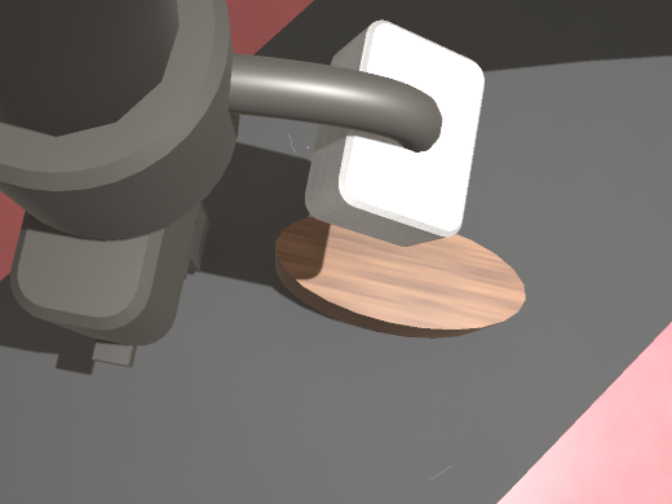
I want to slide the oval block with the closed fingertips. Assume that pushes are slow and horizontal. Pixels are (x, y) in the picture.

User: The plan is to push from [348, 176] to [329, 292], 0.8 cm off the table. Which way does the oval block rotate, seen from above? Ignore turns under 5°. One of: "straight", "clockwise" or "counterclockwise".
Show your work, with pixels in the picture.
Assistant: In the picture, it goes mostly down.
The center of mass is at [392, 278]. Projected to the push's height, it's at [388, 282].
The push's line passes left of the center of mass.
Pushing down, left of the center of mass, turns it counterclockwise.
Answer: counterclockwise
